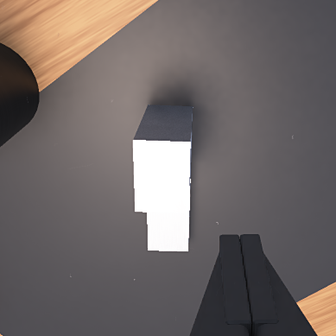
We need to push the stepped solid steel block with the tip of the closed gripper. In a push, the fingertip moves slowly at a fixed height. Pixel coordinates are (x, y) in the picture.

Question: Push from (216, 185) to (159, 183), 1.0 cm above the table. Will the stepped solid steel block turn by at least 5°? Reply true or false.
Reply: true
